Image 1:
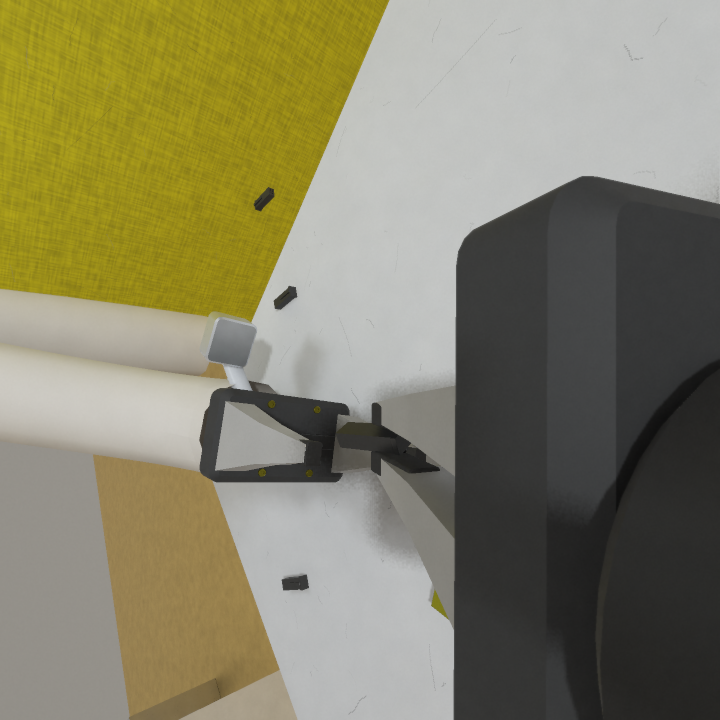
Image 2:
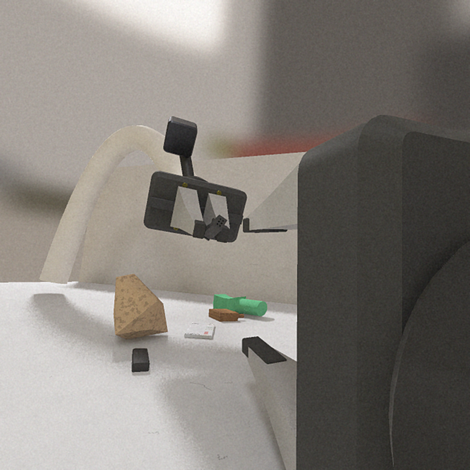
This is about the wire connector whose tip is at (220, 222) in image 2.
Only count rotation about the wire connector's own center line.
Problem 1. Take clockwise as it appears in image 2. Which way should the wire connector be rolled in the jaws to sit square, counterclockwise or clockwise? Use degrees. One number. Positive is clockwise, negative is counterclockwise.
-25
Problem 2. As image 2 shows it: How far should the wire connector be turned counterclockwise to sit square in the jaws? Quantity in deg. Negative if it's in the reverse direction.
25
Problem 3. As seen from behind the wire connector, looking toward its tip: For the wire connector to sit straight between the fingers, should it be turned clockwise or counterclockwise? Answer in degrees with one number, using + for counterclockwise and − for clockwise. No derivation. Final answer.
-25
